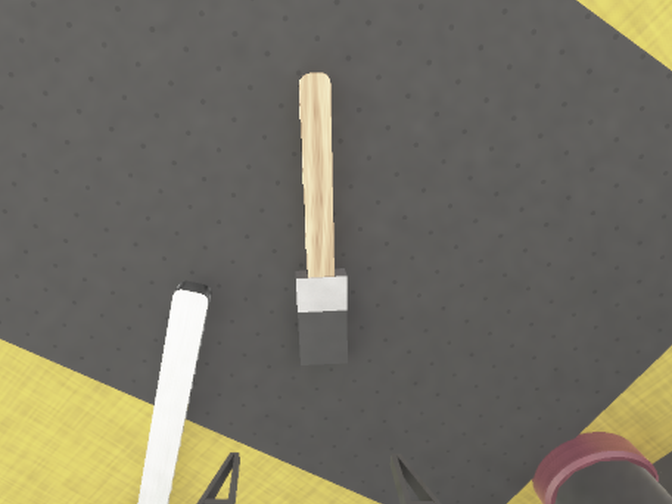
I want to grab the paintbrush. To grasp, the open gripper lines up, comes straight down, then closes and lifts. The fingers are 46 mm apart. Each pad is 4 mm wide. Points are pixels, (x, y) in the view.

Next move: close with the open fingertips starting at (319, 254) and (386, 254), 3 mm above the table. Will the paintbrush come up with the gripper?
No.
